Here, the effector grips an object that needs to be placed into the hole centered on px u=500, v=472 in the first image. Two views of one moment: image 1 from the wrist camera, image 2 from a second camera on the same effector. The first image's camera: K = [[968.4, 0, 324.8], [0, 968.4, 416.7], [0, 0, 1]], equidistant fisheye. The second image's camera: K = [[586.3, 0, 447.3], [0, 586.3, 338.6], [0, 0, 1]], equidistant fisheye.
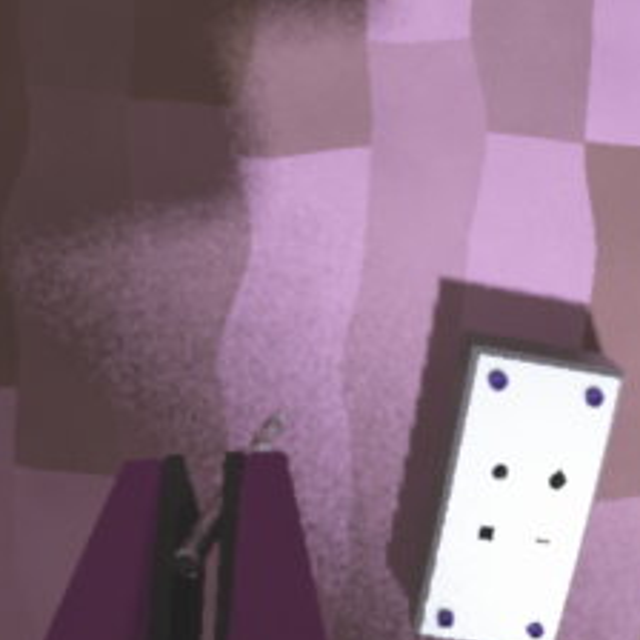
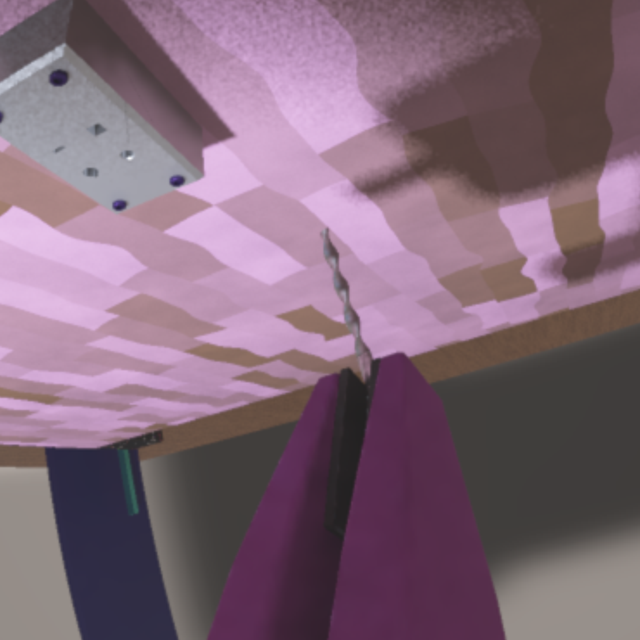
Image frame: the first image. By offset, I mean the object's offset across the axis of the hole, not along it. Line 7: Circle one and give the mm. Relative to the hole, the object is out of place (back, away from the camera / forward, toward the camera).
Forward, toward the camera, 26.1 mm
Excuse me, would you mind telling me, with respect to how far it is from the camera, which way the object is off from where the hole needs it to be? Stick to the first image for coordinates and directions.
Too near the camera
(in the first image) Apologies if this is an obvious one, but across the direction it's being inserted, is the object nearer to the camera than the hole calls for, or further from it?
nearer
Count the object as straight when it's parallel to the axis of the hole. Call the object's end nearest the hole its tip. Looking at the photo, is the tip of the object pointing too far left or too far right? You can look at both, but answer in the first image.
It's pointing too far right.
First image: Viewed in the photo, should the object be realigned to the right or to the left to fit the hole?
Right
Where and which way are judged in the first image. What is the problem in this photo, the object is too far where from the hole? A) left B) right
A
